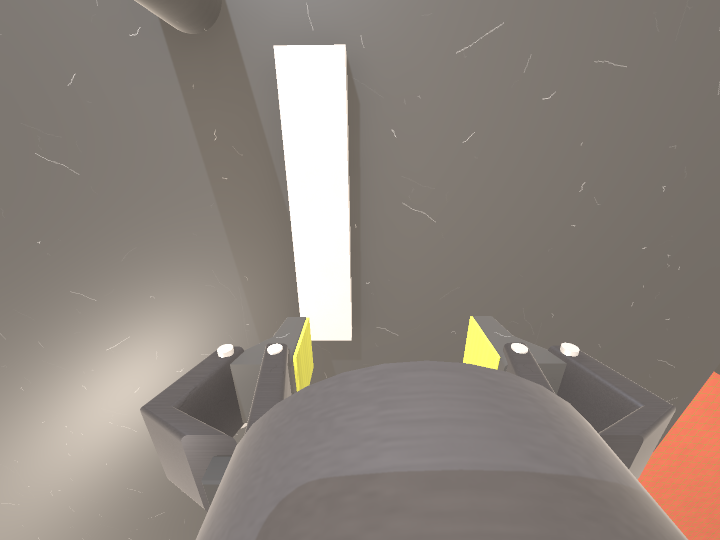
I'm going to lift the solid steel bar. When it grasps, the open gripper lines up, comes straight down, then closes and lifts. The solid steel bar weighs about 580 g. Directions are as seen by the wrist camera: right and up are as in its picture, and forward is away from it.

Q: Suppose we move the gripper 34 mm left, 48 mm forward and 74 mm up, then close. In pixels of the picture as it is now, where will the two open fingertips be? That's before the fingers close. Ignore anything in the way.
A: (266, 189) and (374, 188)

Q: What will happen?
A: It's held firmly, and lifts cleanly.
